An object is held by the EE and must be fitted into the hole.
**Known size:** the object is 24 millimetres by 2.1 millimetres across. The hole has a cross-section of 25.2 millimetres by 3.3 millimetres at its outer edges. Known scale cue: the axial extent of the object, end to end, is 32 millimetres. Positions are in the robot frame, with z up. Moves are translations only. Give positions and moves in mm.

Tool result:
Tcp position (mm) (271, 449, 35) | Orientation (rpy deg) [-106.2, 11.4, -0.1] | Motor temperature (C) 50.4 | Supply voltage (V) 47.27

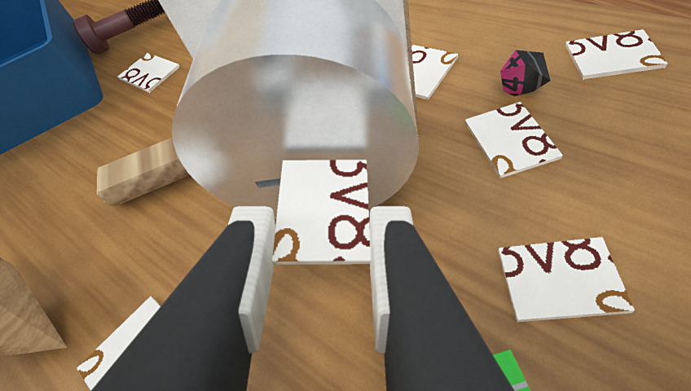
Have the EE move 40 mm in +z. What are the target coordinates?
(271, 449, 75)

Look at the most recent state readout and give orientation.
[-106.2, 11.4, -0.1]
